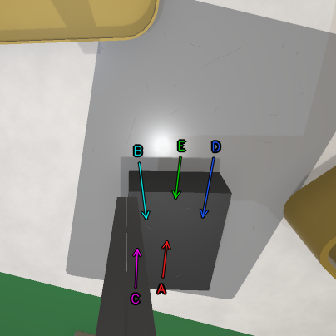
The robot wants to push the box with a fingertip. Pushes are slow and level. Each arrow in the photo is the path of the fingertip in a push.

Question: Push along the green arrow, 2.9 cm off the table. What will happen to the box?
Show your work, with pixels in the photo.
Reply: The push goes from (180, 157) to (175, 198).
In the photo, it goes mostly down.
The center of mass is at (170, 233). Projected to the push's height, it's at (171, 238).
The push's line passes through the center of mass.
Pushing down, through the center of mass, slides it with almost no turn.
Answer: It slides along with almost no turn.
